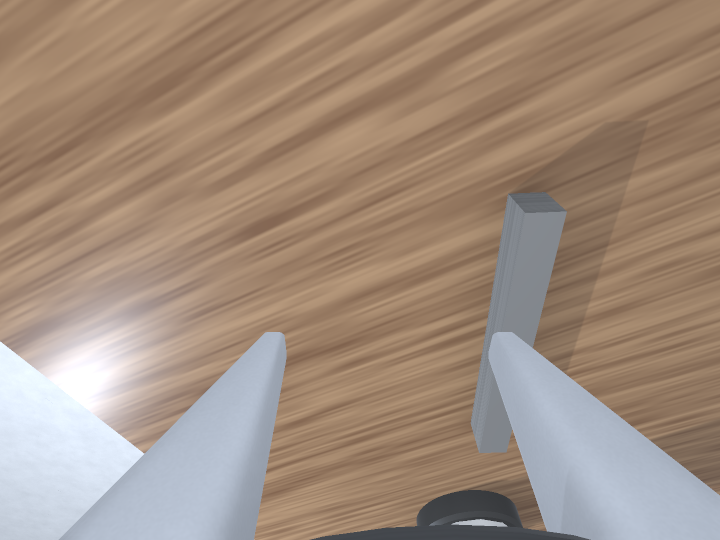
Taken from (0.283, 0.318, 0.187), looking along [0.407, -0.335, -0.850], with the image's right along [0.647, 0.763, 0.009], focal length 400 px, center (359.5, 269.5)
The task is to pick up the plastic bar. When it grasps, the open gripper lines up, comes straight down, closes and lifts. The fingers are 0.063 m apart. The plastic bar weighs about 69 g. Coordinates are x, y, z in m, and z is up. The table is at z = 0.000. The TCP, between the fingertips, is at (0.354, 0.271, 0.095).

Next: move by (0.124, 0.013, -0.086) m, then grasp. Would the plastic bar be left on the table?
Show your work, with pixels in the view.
Open fingertips: (470, 353) and (573, 353)
Their height above the table: 0.008 m
Way in: clear.
The fingers overlap it by 0.015 m from their tips.
Width at the pads: 0.019 m
Once gripped, the pads press on it about 5° from head-on.
Weight: about 69 g
Center of mass: (507, 342), 0.011 m horizontally from the middle of where it's gripped
The pads can hold that.
Answer: No

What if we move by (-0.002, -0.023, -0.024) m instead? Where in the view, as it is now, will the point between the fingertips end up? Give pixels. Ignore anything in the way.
(333, 327)

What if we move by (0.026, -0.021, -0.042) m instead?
(379, 335)

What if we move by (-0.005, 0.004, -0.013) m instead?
(386, 302)

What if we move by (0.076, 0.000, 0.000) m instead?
(510, 457)
